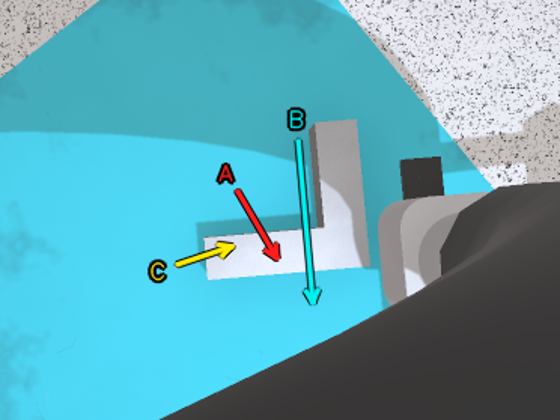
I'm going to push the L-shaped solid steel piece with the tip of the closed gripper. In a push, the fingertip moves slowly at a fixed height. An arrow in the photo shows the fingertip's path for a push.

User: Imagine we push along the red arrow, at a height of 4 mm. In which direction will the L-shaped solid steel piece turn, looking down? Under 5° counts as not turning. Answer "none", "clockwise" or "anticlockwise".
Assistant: anticlockwise
